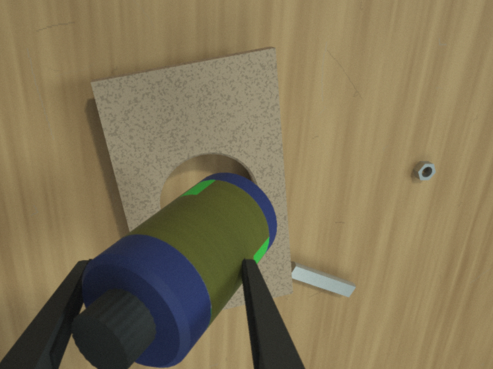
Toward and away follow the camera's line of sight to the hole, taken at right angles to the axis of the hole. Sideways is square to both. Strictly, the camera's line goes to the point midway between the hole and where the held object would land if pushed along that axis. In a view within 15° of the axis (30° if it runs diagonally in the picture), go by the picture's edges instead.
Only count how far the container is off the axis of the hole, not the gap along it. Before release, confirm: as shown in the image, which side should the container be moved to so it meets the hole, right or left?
Left
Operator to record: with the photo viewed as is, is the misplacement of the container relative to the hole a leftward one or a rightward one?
Rightward
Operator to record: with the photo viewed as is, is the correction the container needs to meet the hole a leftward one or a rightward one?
Leftward
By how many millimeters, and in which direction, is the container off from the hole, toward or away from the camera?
8.8 mm toward the camera
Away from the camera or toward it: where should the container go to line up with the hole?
Away from it
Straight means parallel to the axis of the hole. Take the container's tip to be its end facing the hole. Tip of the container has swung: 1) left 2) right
2
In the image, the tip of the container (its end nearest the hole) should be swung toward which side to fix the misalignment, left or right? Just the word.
left
